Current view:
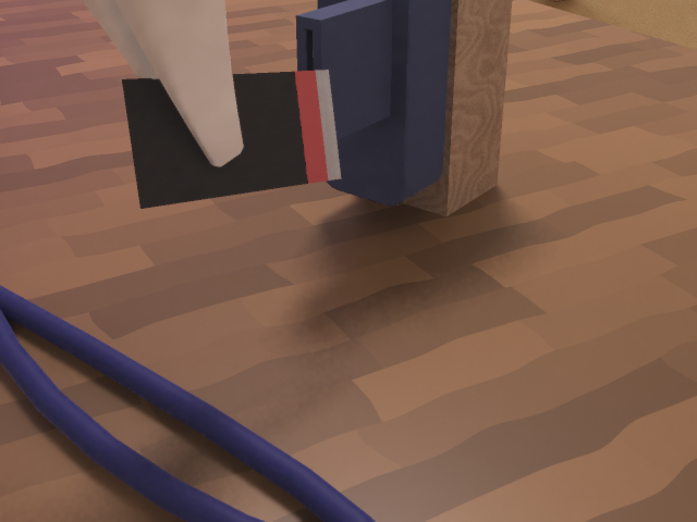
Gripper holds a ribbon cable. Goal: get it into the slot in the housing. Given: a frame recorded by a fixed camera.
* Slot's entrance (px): (309,82)
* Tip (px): (334,124)
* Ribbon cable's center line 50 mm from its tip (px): (142,143)
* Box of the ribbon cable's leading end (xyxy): [326, 71, 341, 177]
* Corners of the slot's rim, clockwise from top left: (305,29), (311,30), (313,133), (307,131)
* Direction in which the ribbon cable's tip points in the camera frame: [0.74, -0.17, 0.66]
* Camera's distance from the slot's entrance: 23.3 cm
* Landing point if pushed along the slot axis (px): (367,110)

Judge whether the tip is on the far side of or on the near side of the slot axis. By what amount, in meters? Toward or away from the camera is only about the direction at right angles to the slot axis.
Near side, 0.0143 m

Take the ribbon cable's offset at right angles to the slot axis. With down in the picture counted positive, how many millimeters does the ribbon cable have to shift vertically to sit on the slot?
-11.4 mm

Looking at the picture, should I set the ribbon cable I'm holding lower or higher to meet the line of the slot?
higher

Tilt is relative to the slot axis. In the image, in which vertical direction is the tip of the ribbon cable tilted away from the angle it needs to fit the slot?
Down

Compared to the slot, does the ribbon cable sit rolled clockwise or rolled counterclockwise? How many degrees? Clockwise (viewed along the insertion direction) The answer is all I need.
Counterclockwise, 19°

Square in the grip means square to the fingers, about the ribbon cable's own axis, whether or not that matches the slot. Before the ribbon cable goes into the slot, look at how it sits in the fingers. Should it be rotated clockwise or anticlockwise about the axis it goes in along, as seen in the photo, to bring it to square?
It should be rotated clockwise.

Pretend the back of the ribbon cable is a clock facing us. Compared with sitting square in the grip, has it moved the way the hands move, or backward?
It has moved backward, 19°.

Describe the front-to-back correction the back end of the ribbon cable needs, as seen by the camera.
Leaning toward the camera

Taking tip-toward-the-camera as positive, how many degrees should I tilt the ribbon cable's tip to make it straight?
-5 degrees
